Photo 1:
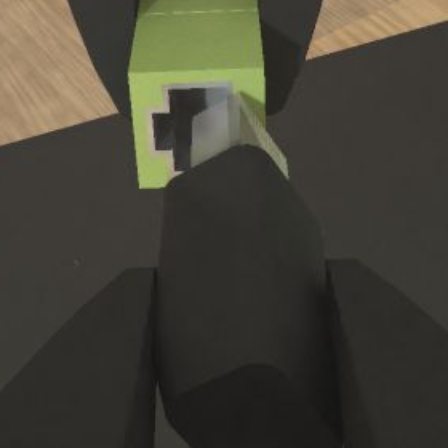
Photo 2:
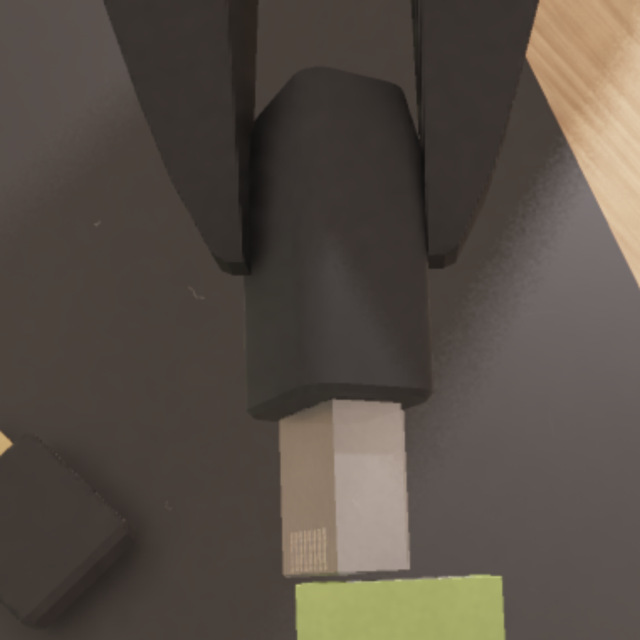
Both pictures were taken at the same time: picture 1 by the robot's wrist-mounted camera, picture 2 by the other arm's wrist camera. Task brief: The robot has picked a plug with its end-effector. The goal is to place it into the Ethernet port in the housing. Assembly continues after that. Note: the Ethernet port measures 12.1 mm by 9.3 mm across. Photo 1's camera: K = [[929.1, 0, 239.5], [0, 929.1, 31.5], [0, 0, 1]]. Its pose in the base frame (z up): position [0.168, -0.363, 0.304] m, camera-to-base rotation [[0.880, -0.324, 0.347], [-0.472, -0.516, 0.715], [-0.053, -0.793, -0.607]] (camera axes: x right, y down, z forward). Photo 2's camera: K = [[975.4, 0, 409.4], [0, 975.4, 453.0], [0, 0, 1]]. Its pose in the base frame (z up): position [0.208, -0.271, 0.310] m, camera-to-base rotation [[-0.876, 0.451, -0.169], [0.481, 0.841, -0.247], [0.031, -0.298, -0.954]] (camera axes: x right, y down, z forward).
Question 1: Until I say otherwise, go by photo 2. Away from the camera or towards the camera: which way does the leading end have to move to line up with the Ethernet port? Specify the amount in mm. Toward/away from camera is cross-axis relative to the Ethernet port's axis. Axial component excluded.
1.1 mm towards

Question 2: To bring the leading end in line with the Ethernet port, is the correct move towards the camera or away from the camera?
Towards

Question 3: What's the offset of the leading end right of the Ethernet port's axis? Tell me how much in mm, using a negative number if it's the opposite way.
-4.9

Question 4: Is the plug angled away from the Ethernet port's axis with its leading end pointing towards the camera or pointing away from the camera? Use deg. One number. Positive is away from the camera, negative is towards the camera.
0

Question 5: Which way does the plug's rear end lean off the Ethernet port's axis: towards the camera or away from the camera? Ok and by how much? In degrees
0 deg

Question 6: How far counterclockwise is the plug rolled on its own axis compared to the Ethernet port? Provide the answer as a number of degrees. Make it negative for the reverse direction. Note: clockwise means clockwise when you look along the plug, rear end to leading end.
+29

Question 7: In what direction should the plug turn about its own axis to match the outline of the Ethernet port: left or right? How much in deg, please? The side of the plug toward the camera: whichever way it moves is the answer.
29 deg left

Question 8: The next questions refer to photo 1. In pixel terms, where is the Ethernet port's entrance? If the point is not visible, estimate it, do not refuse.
(199, 129)

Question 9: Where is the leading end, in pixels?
(239, 137)

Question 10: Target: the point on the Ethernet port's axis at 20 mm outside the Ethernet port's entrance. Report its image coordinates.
(197, 233)

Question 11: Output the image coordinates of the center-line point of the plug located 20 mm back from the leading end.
(245, 242)

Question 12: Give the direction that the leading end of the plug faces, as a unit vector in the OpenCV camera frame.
[-0.03, -0.46, 0.89]

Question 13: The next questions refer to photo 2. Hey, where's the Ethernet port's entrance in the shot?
(398, 579)

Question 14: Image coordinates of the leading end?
(342, 575)

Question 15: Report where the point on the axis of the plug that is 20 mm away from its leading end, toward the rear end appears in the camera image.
(335, 355)

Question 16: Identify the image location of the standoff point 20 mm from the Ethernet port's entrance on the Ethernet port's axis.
(390, 357)

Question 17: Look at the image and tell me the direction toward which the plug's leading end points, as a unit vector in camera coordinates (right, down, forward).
[0.04, 0.99, -0.12]

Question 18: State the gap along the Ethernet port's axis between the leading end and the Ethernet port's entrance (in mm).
0.6

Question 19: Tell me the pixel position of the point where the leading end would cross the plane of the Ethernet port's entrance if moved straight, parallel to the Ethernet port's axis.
(343, 581)

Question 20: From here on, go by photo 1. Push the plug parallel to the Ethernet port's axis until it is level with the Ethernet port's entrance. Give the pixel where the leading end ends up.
(239, 134)

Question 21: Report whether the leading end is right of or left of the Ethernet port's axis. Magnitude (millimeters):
5.0 mm right

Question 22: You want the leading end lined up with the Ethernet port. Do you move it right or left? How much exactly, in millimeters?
5.0 mm left
